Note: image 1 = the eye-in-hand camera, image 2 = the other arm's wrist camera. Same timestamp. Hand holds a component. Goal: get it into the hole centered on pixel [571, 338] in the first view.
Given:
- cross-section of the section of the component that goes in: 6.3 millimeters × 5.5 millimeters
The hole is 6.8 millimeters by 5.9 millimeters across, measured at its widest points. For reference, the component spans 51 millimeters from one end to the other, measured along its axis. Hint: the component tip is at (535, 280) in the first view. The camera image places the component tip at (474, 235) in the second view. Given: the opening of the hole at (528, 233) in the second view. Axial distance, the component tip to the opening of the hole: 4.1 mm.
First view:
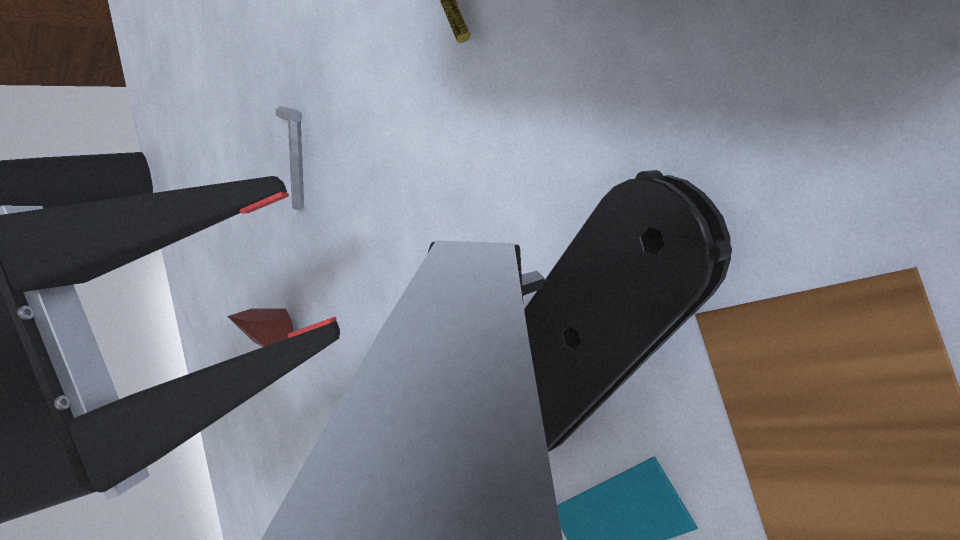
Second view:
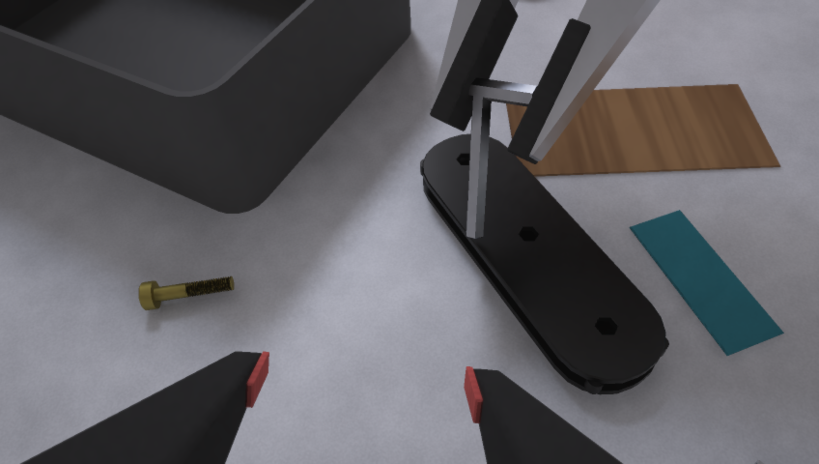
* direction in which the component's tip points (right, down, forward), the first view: [0.42, -0.09, 0.90]
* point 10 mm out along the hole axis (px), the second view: (532, 214)
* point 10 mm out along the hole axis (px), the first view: (546, 346)

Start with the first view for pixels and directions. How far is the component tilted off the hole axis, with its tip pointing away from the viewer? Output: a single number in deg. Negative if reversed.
26

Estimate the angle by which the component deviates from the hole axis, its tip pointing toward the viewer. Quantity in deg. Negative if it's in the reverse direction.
-26
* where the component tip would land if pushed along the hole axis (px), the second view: (474, 242)

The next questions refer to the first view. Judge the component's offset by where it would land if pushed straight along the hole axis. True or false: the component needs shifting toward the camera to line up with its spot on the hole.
True
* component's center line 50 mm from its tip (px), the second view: (482, 83)
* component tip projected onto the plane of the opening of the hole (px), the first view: (545, 278)

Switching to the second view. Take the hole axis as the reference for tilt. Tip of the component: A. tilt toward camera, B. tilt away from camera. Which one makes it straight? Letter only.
B

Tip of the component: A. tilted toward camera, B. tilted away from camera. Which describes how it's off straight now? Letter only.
A
